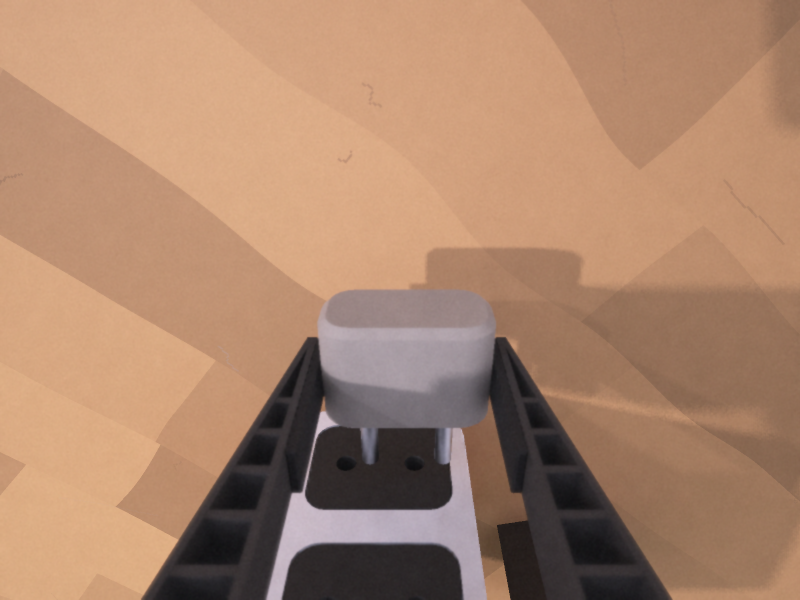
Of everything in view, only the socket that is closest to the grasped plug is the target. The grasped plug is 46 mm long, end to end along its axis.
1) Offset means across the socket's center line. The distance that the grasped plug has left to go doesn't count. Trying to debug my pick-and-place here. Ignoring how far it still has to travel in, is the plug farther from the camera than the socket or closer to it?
Closer
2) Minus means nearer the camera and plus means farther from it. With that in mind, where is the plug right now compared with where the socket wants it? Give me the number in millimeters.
-5.2 mm
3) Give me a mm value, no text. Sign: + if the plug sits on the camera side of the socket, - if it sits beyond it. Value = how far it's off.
5.2
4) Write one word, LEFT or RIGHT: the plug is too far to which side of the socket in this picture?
RIGHT
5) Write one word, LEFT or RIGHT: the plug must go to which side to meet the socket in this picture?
LEFT
